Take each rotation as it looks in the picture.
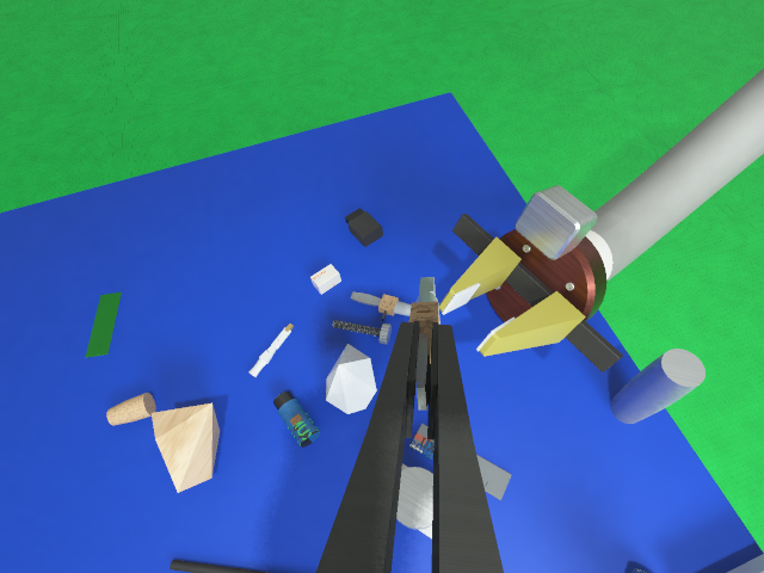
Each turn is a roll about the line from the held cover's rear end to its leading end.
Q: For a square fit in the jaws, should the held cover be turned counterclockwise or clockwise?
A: Clockwise
